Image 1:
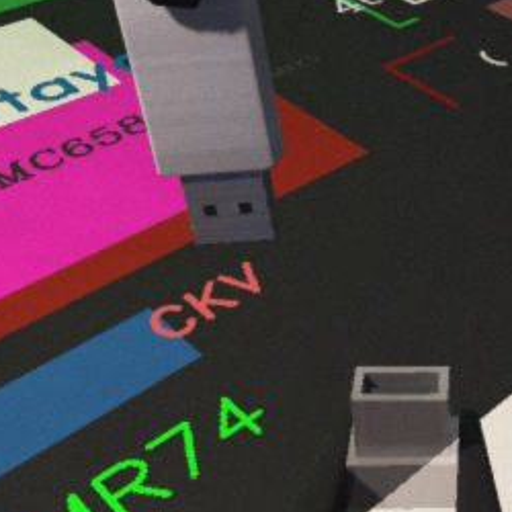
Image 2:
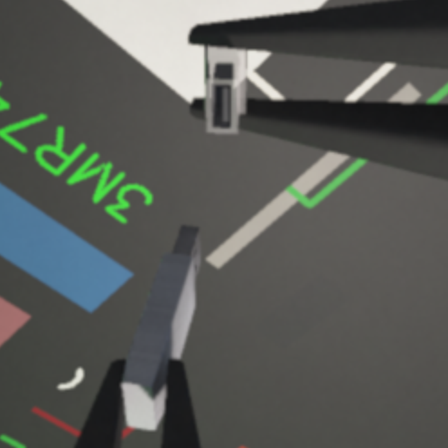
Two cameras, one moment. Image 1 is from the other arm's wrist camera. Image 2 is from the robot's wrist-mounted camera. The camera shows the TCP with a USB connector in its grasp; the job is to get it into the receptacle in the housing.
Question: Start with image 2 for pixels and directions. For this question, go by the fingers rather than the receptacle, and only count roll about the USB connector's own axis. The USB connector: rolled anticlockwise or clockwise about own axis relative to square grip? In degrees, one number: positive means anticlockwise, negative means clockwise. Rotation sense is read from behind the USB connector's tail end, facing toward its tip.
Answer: 1
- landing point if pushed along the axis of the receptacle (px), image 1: (258, 359)
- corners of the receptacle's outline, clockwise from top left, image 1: (363, 372), (440, 372), (439, 393), (360, 394)
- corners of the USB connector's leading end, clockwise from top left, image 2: (181, 224), (199, 226), (200, 261), (183, 259)
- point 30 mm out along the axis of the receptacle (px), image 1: (392, 231)
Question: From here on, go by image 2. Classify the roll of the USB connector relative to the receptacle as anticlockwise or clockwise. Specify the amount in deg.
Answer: 1° clockwise
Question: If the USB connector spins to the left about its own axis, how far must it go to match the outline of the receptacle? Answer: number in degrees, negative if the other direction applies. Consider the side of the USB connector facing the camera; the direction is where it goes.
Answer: 1
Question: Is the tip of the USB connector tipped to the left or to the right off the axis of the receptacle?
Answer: right
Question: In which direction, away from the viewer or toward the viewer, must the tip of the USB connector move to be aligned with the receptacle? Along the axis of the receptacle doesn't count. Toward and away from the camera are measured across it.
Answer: toward
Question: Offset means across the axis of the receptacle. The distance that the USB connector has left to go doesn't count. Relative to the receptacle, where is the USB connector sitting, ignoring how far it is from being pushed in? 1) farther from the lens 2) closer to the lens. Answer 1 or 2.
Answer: 1
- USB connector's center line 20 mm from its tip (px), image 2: (171, 304)
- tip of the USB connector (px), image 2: (191, 243)
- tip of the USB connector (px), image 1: (239, 236)
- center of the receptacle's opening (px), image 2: (221, 106)
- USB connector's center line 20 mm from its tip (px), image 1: (212, 113)
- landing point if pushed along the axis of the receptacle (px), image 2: (200, 184)
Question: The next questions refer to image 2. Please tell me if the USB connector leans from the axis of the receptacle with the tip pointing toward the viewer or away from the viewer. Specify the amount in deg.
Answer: 6° toward
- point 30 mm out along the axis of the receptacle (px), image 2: (212, 173)
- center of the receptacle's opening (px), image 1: (401, 383)
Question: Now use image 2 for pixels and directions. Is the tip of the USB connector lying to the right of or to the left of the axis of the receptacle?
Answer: left
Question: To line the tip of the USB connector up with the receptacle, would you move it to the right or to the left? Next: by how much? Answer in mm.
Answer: 2.6 mm right
